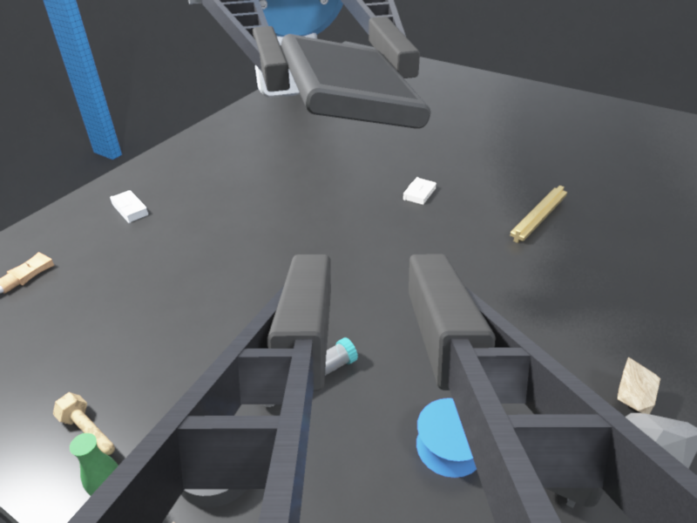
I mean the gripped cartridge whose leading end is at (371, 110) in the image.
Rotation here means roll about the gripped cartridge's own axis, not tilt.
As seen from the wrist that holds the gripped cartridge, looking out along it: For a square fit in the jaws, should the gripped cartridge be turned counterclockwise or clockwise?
Clockwise
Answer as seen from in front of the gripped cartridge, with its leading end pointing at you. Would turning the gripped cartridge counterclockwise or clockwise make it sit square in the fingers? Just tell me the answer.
Counterclockwise
